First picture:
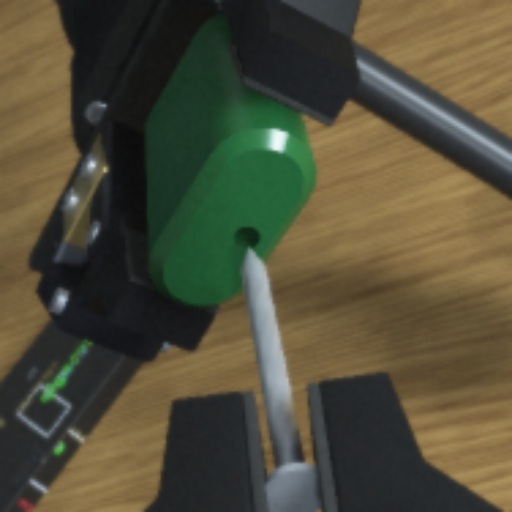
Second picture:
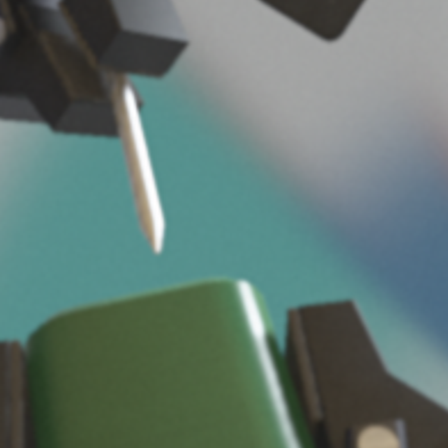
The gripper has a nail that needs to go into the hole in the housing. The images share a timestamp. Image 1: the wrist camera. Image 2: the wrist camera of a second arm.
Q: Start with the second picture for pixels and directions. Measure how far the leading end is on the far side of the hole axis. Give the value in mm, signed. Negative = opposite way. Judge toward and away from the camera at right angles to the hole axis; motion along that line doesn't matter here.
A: 3.7
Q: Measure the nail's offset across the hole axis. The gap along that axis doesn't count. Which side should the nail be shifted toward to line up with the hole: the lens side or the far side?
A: the lens side
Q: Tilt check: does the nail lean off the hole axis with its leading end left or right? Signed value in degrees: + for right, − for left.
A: -1.6
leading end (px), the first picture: (249, 249)
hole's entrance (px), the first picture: (246, 238)
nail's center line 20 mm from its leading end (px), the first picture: (266, 338)
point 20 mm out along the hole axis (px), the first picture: (258, 321)
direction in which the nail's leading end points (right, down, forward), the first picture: [-0.14, -0.58, 0.80]
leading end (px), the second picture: (157, 252)
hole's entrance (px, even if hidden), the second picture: (139, 307)
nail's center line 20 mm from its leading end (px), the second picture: (135, 154)
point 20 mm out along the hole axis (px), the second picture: (113, 199)
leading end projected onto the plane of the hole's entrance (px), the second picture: (173, 313)
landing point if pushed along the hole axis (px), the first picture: (242, 205)
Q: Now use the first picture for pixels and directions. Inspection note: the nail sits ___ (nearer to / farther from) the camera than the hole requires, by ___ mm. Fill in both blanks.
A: Nearer to, 5.8 mm
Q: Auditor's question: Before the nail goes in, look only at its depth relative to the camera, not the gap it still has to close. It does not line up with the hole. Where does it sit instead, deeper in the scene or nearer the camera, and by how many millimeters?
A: Nearer the camera, 5.8 mm
